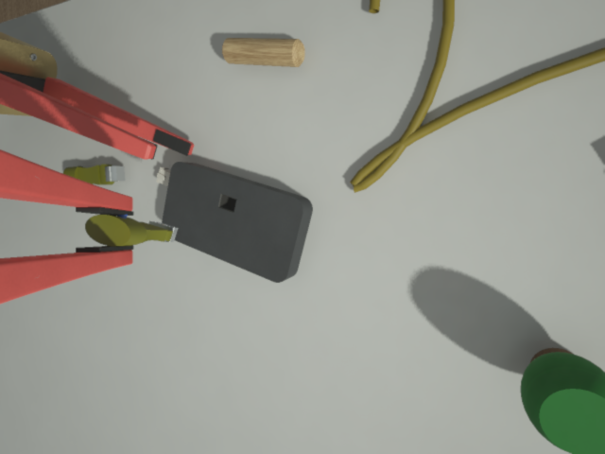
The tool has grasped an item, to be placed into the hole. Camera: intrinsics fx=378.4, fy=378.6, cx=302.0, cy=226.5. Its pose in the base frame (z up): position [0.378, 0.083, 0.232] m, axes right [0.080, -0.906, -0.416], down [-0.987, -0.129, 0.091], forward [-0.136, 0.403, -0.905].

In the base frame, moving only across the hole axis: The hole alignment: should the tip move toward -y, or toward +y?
-y
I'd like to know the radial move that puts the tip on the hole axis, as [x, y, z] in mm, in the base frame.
[15.0, -3.4, 0.0]
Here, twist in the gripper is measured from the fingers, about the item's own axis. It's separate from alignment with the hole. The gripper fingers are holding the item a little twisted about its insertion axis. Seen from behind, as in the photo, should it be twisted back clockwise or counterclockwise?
Counterclockwise
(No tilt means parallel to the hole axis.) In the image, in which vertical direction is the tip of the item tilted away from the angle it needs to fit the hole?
Down
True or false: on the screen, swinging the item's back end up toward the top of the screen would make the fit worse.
True
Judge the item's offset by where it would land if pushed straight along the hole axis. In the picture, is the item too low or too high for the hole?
It's too low in the picture.
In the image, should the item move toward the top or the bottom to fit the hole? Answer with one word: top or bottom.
top
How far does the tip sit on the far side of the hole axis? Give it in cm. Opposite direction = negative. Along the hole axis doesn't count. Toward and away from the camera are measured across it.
0.62
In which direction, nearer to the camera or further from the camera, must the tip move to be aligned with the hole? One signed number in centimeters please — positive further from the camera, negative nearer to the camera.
-0.62
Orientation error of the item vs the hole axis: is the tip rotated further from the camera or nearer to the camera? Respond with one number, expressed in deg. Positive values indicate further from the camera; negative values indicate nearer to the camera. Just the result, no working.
25.0
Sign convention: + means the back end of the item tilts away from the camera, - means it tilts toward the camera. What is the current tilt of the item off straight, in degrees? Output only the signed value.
-25.0
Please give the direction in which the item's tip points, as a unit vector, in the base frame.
[-0.16, 0.40, -0.90]
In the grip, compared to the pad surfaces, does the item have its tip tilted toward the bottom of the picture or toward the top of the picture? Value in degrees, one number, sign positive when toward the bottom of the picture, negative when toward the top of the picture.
0.0
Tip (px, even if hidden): (166, 231)
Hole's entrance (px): (227, 203)
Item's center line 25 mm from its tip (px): (148, 231)
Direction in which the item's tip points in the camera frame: [0.00, 0.02, 1.00]
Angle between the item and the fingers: 0.0°
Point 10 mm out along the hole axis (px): (218, 203)
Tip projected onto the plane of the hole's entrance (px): (222, 224)
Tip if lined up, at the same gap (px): (171, 206)
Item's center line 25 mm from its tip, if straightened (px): (130, 236)
